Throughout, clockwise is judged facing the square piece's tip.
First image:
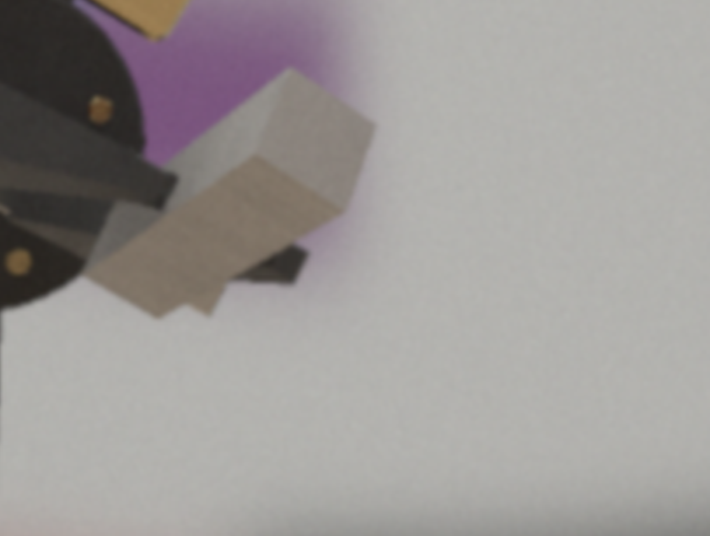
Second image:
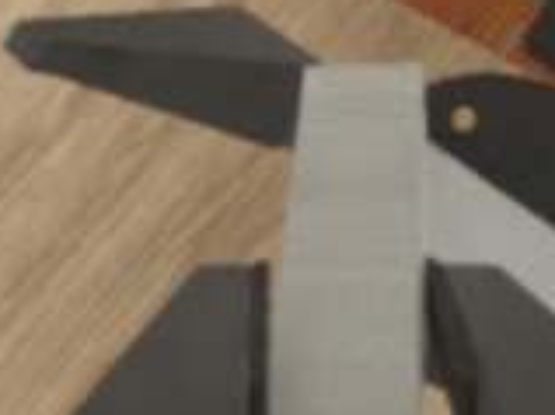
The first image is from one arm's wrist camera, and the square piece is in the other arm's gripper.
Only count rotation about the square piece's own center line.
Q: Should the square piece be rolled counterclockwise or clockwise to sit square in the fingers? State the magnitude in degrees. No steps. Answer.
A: counterclockwise, 6 deg
